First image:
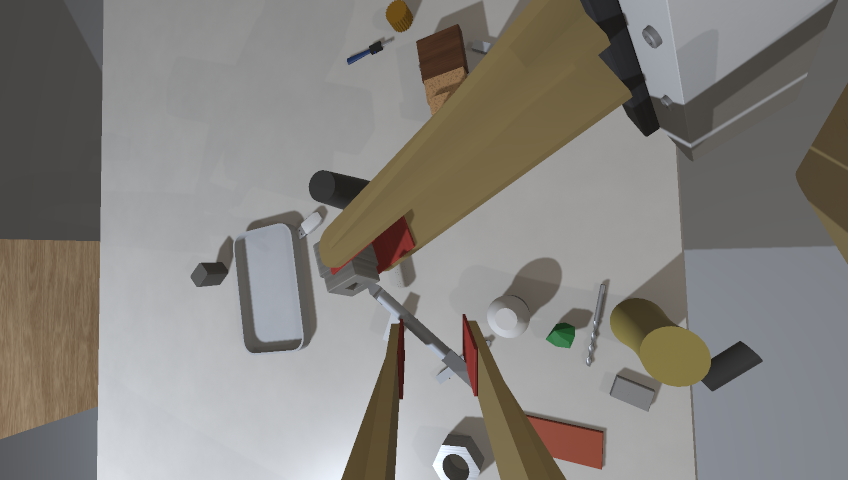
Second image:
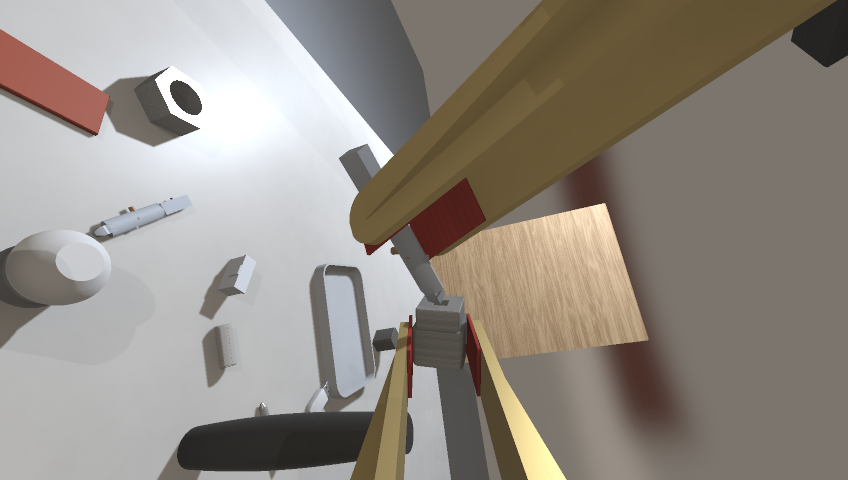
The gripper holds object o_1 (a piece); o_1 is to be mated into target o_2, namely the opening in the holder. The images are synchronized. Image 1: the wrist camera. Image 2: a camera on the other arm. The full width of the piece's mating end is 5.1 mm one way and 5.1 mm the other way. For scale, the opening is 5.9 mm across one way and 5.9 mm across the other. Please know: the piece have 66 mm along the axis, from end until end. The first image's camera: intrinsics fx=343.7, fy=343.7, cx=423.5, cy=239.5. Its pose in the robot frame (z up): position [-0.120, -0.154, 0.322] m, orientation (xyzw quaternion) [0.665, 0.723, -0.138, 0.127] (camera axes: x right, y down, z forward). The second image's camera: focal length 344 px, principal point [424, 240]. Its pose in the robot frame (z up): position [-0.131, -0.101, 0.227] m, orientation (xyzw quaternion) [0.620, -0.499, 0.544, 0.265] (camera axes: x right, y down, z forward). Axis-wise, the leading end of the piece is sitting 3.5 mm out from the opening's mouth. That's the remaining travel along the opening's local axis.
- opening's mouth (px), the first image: [354, 286]
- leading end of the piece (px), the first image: [369, 285]
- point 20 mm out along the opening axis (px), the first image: [366, 328]
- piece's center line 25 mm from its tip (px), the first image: [412, 324]
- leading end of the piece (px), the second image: [439, 301]
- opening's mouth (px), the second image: [440, 302]
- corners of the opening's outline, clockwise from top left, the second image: [435, 299], [449, 300], [446, 305], [432, 304]
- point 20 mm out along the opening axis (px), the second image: [440, 256]
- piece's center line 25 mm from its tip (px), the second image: [411, 253]
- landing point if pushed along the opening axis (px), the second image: [439, 310]
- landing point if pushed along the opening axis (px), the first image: [367, 277]

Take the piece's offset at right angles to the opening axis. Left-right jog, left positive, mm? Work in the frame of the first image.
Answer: 6.4 mm

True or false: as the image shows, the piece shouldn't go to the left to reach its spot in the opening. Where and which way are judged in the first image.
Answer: False

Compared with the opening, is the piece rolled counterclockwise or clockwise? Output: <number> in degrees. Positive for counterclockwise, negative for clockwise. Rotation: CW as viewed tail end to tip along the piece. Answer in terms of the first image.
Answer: -19.0

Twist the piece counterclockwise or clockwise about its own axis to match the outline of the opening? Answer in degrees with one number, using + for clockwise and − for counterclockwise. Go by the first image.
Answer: -19.0

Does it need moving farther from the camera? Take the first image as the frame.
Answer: Yes.

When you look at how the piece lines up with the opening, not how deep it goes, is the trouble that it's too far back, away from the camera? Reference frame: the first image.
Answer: No

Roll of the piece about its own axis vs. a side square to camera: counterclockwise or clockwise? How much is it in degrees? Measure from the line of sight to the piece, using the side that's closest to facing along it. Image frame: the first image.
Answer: Hard to tell from this view: somewhere between 31.0° clockwise and 8.0° counterclockwise. A closer look or another angle would help.

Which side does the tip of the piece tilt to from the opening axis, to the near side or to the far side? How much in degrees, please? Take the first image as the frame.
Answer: 4.5° to the near side

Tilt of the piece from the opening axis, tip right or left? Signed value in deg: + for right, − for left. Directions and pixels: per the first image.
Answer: -29.7

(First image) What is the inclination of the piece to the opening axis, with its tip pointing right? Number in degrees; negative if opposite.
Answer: -29.7

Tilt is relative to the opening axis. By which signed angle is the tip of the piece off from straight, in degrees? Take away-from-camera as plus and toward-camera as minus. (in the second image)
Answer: +19.8°

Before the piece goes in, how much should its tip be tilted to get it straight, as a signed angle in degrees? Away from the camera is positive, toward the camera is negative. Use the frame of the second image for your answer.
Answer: -19.8°
